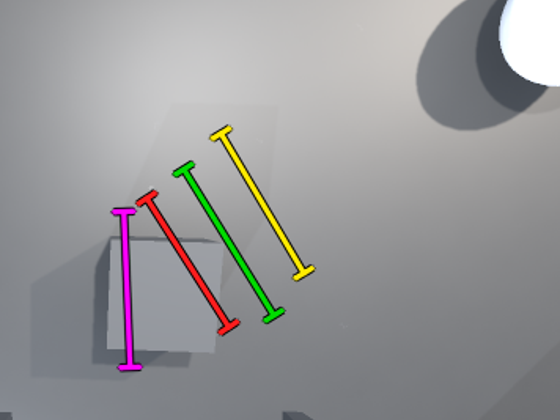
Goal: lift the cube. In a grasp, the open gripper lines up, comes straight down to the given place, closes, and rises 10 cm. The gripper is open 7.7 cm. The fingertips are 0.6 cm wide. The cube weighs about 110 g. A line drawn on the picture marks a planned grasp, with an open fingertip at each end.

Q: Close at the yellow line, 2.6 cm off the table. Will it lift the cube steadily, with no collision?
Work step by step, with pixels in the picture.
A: Open fingertips: (220, 133) and (303, 273)
Way in: clear.
Between the pads: nothing. They close 2.5 cm to the side of it.
Answer: No.
